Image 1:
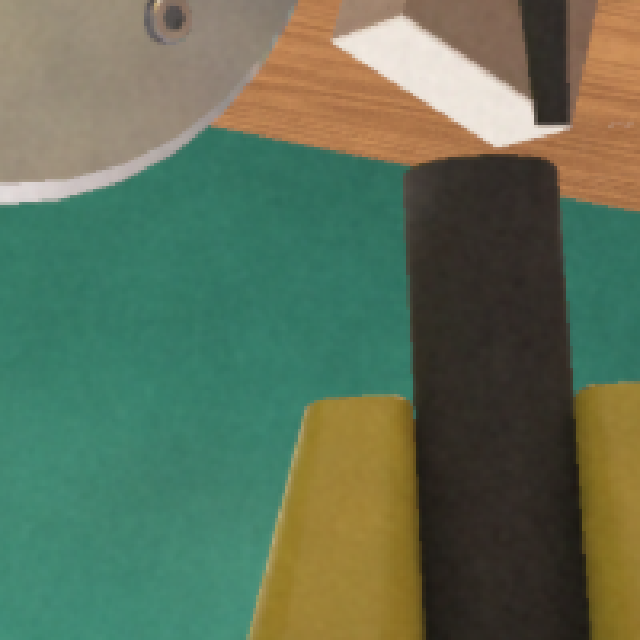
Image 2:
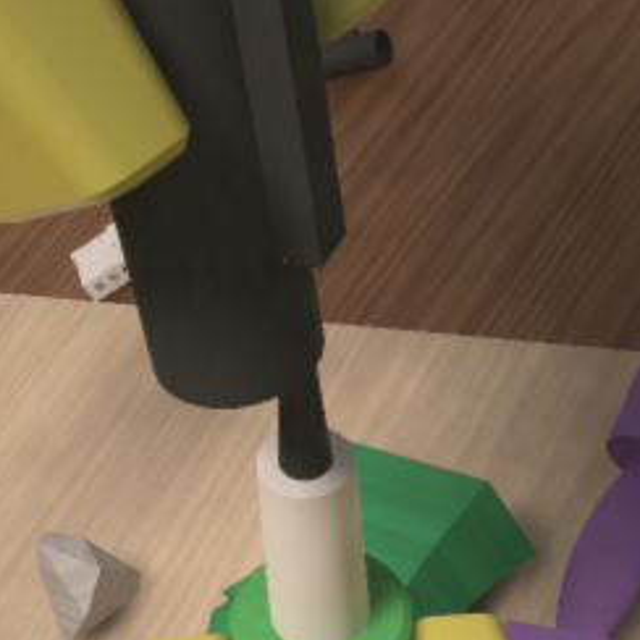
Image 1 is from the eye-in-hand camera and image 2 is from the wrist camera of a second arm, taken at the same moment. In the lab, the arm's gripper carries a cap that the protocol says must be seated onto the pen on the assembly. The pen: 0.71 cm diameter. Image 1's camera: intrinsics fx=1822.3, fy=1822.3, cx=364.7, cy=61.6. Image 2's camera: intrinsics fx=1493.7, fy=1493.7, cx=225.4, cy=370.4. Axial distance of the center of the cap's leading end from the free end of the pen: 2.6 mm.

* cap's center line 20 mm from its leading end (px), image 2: (171, 39)
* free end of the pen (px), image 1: (552, 124)
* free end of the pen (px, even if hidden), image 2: (294, 340)
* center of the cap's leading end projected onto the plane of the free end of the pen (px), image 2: (243, 386)

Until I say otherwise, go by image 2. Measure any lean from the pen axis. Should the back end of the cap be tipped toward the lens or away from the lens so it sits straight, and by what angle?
Toward the lens, 4°

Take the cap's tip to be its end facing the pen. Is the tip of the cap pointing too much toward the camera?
Yes
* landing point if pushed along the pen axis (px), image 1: (477, 129)

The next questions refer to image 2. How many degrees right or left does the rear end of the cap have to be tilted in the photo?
4° right.
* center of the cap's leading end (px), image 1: (479, 169)
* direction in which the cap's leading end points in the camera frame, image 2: [0.17, 0.75, 0.63]
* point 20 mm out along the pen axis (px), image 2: (266, 49)
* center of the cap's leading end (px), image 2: (239, 354)
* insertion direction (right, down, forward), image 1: [-0.05, -0.98, 0.17]
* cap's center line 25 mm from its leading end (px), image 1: (503, 576)

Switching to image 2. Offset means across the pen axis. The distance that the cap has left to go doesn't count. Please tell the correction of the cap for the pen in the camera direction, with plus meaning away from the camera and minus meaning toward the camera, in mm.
+3.4 mm

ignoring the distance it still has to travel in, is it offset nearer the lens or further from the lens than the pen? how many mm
nearer the lens, 3.4 mm

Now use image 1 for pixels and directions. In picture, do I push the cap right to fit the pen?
Yes

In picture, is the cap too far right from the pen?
No

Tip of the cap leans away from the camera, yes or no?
Yes

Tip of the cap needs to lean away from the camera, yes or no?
No
